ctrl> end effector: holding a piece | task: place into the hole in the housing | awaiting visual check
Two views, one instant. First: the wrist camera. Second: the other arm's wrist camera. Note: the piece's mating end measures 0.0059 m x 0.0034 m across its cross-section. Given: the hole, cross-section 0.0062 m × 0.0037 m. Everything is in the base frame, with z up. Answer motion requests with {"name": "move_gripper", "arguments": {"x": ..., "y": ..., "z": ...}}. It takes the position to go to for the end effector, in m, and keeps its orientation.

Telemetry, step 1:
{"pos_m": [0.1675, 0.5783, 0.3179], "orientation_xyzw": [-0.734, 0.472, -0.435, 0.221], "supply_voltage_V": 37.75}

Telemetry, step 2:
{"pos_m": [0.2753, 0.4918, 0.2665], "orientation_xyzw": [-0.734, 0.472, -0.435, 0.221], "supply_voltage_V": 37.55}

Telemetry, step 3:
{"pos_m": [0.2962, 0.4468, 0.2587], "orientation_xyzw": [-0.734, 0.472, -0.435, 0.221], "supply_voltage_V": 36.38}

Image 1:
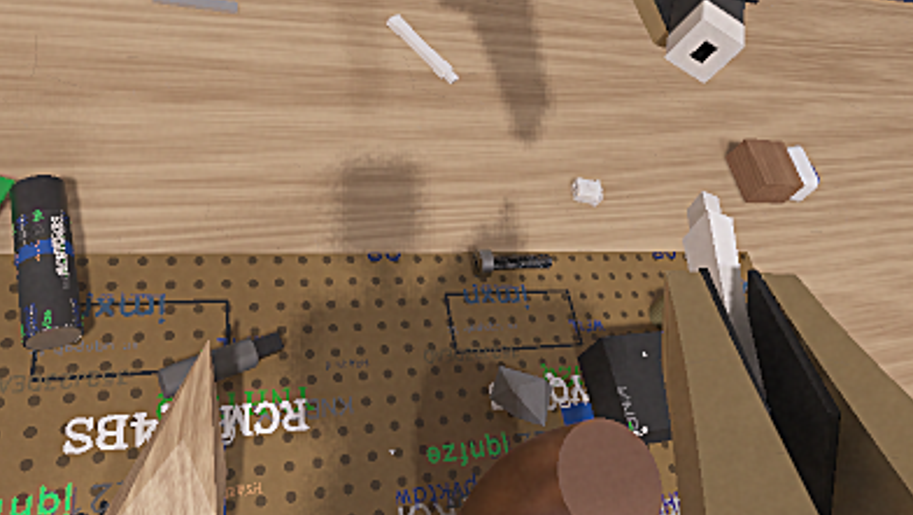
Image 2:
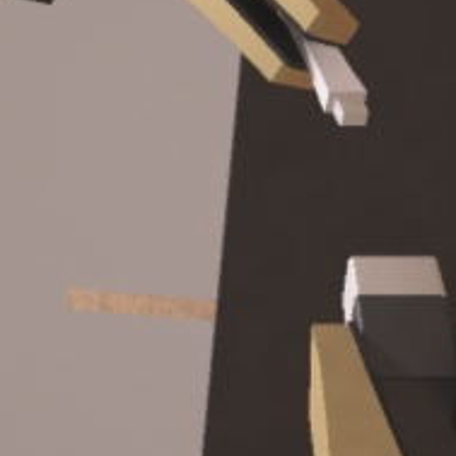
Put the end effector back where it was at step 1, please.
{"name": "move_gripper", "arguments": {"x": 0.1675, "y": 0.5783, "z": 0.3179}}
